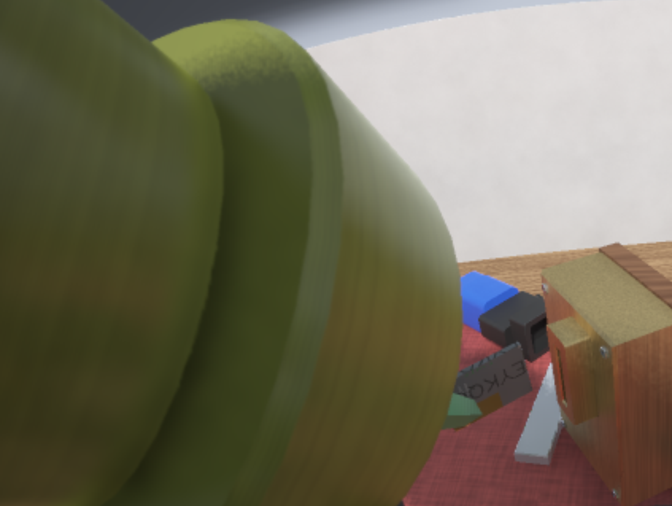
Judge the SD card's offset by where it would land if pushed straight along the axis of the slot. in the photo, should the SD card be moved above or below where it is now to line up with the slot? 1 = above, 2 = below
2
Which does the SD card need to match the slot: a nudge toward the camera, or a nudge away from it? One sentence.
It needs a nudge away from the camera.
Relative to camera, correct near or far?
Far
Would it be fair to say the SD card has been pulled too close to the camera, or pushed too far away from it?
pulled
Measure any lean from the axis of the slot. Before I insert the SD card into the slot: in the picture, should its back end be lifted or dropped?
Lifted
